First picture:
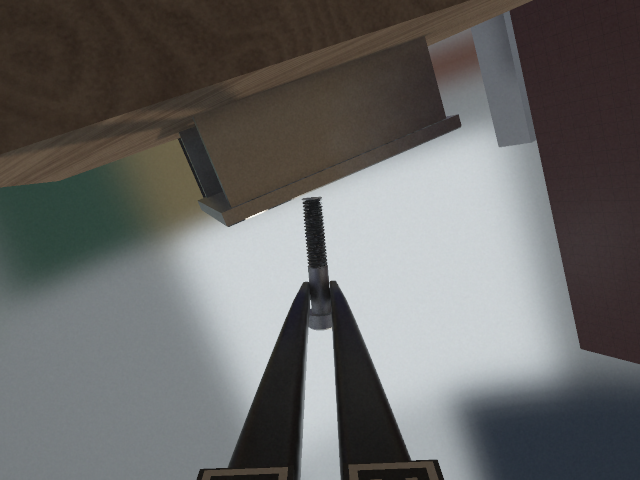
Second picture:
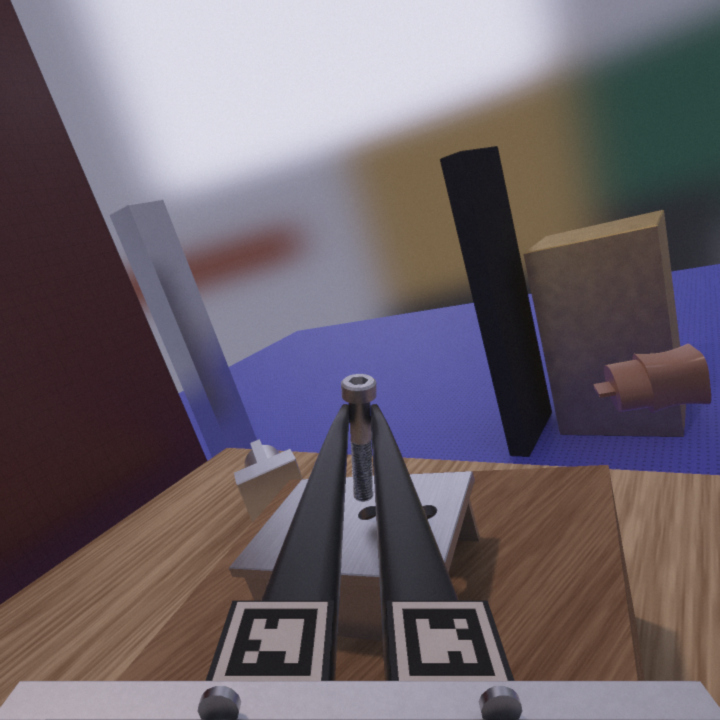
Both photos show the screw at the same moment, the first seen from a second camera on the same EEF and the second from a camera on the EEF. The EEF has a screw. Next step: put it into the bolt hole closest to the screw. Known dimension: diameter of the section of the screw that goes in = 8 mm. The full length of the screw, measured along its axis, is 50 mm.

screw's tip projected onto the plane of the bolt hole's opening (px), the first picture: (304, 178)
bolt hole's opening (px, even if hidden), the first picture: (304, 178)
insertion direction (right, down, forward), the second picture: [0.29, 0.92, 0.26]

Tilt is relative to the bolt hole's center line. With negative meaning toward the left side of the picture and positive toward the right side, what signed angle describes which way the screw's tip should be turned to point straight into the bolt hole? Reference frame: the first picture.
-15°

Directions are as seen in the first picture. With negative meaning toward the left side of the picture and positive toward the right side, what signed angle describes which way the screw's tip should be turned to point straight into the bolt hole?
-15°
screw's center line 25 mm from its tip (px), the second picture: (361, 441)
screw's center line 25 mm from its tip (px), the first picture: (317, 262)

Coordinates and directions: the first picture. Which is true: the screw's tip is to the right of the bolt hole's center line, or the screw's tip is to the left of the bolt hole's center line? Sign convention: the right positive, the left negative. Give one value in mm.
-0.1
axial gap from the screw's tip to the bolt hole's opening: 7.8 mm
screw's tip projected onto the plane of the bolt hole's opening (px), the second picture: (369, 512)
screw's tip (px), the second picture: (363, 495)
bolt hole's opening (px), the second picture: (368, 512)

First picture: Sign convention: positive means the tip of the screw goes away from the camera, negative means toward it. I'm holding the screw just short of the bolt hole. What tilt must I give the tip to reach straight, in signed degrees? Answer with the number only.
-7

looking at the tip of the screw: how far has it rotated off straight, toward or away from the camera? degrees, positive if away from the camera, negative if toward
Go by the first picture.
+7°
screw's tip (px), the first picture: (311, 197)
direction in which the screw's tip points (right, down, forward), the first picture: [-0.09, -0.98, -0.15]
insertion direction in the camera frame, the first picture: [-0.33, -0.90, -0.27]
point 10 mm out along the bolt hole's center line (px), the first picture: (314, 203)
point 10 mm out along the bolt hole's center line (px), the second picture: (361, 491)

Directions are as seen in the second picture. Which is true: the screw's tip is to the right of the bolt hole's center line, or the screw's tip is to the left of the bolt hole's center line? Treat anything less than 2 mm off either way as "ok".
ok
